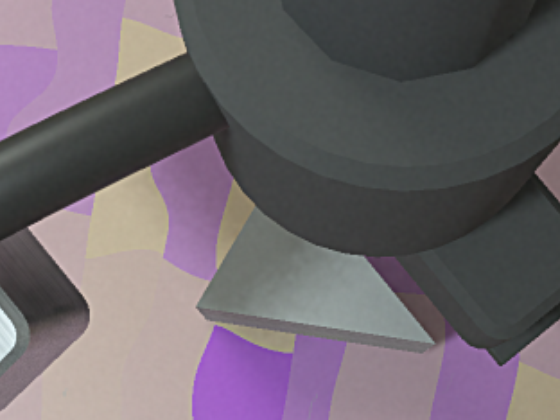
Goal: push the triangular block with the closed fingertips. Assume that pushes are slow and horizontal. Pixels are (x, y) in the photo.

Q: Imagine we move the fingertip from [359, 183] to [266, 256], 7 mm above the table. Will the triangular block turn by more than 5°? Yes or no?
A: Yes
